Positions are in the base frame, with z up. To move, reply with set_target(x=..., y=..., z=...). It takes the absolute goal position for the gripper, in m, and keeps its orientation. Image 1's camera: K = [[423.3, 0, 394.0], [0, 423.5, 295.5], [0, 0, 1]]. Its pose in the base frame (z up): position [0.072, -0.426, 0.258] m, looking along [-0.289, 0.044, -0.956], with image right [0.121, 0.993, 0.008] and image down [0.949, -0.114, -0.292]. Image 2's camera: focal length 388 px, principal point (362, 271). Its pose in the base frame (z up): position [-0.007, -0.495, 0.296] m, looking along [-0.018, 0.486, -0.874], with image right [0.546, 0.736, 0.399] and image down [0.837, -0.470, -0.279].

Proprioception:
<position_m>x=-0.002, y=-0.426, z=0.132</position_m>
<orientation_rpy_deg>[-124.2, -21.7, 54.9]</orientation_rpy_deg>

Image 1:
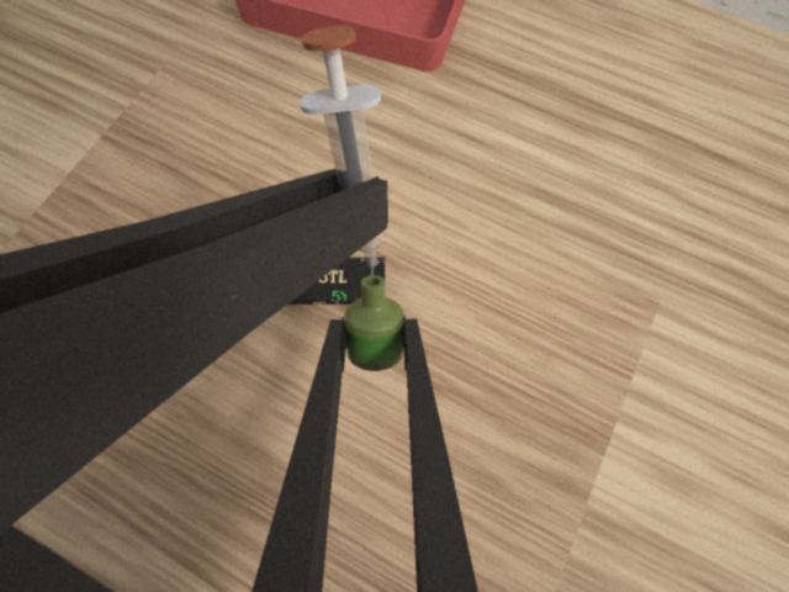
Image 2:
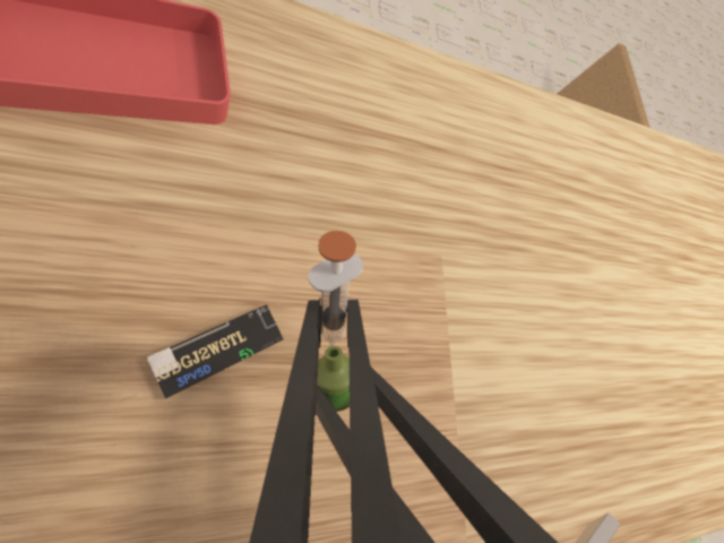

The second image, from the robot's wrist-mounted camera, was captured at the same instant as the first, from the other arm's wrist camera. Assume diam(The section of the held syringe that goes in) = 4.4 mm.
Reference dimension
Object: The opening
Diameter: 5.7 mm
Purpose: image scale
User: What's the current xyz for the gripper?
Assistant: x=-0.002, y=-0.426, z=0.132
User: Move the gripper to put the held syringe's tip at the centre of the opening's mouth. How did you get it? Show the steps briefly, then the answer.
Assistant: Now at x=-0.002, y=-0.426, z=0.132
Move by x=0.005, y=0.000, z=-0.006
x: -0.002 + 0.005 = 0.003
y: -0.426 + 0.000 = -0.426
z: 0.132 - 0.006 = 0.126
=> set_target(x=0.003, y=-0.426, z=0.126)
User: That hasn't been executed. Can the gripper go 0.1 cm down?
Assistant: set_target(x=-0.002, y=-0.426, z=0.131)
